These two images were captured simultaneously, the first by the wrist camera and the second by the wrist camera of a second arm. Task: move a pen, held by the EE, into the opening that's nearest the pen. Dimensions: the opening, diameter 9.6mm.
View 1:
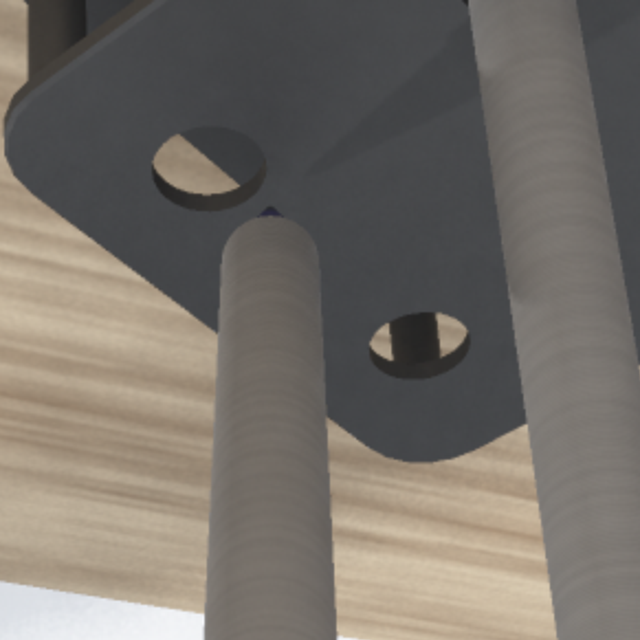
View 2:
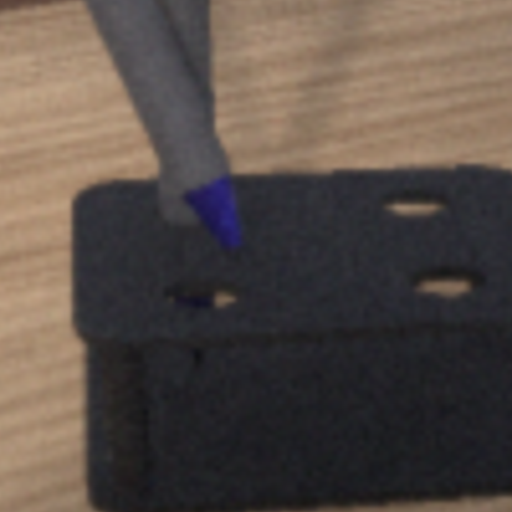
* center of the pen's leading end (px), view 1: (270, 210)
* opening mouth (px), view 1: (209, 170)
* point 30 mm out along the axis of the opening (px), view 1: (226, 463)
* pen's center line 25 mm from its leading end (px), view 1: (270, 336)
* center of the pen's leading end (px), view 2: (243, 267)
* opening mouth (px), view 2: (202, 292)
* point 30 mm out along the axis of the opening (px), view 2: (189, 50)
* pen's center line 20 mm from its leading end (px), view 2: (173, 116)
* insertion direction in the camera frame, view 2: [-0.02, 0.90, 0.43]
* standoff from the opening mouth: 2.2 mm
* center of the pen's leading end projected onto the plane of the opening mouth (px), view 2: (244, 283)
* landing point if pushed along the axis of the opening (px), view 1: (268, 190)
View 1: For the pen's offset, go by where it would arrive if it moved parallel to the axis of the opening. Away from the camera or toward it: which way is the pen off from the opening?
away
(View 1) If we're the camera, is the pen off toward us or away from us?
away from us
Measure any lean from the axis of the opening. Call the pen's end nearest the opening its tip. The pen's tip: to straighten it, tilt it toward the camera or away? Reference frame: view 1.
Toward, by 26°.
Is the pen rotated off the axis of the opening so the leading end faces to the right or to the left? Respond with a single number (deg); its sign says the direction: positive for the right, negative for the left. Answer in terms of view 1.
+2
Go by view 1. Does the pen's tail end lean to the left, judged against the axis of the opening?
yes
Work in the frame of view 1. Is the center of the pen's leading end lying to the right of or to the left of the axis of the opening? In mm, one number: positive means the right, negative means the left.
+4.9
